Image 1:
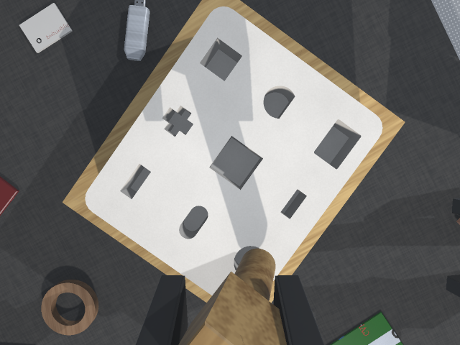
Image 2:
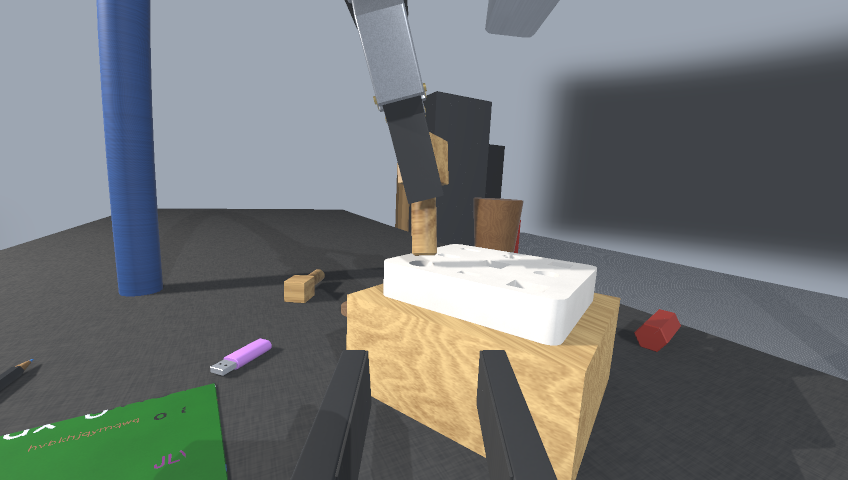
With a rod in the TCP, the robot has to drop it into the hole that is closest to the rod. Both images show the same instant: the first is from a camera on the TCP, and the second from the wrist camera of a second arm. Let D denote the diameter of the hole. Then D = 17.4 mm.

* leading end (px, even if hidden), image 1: (258, 263)
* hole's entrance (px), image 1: (250, 262)
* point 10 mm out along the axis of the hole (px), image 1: (252, 269)
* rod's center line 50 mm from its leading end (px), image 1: (239, 321)
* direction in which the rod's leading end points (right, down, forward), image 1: [0.22, -0.11, 0.97]
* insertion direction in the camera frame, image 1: [0.00, -0.06, 1.00]
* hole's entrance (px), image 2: (421, 263)
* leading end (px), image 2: (424, 255)
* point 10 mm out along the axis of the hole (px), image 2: (422, 249)
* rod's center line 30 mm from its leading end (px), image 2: (423, 211)
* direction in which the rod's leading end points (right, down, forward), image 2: [0.01, 1.00, -0.06]
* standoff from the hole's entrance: 6.3 mm
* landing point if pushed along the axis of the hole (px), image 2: (424, 264)
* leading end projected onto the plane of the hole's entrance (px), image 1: (257, 259)
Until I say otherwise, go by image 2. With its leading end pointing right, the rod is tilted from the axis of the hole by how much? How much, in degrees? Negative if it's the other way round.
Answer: 3
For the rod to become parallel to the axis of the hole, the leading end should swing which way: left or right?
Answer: left
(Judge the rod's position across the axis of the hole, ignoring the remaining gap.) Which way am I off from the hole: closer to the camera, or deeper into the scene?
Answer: Closer to the camera.
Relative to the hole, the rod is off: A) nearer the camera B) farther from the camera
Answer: A
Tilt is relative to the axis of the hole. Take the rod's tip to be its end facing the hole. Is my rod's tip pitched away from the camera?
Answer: No.
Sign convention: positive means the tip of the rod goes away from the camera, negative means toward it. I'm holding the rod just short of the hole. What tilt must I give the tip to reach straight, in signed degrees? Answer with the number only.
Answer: 13
